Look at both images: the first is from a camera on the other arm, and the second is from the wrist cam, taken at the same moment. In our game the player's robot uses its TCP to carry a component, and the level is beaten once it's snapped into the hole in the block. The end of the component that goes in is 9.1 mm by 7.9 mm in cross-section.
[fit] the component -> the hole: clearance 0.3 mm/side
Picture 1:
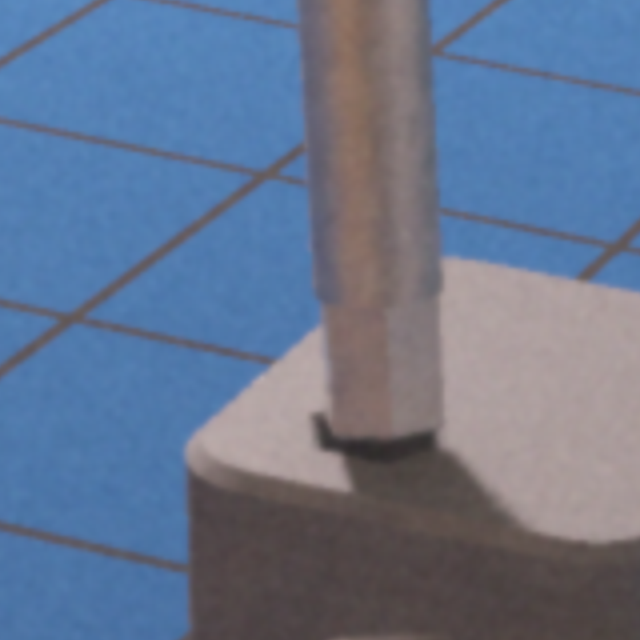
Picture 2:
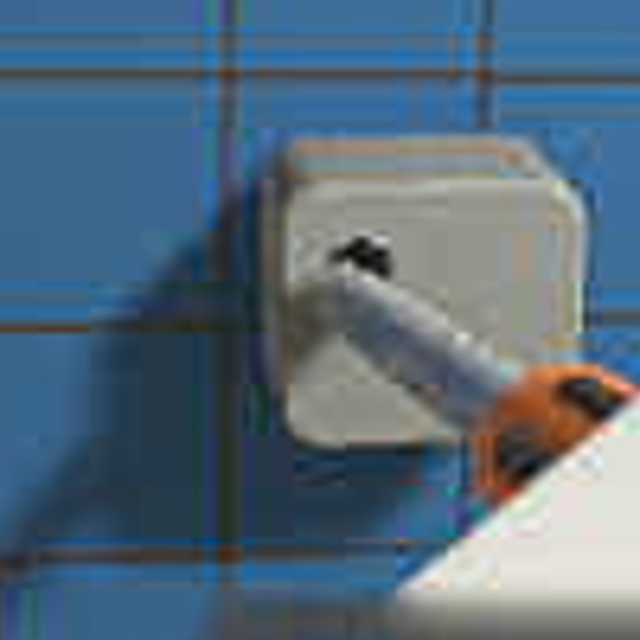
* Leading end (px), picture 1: (385, 427)
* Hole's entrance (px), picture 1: (378, 429)
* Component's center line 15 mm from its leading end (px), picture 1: (375, 221)
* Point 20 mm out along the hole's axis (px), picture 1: (379, 172)
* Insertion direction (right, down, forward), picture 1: [-0.07, 0.89, 0.44]
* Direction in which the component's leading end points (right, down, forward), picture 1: [0.01, 0.96, 0.30]
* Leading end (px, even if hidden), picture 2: (338, 292)
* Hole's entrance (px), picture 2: (358, 274)
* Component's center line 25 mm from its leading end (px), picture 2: (387, 328)
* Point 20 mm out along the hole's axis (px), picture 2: (377, 320)
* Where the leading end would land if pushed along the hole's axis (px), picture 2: (337, 288)
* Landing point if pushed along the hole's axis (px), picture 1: (385, 450)
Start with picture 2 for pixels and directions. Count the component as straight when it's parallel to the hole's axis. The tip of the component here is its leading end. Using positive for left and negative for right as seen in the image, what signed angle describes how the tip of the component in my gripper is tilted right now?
9°
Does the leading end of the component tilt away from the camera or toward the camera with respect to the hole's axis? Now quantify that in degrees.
Away, 4°
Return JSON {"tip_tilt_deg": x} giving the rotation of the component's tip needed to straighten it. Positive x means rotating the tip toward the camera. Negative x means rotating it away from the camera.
{"tip_tilt_deg": 4}
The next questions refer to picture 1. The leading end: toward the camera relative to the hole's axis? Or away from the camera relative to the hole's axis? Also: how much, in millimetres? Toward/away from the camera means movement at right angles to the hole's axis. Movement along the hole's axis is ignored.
Toward, 3.4 mm
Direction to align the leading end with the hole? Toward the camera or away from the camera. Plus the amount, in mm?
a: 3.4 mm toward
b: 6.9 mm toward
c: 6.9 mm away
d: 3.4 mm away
d
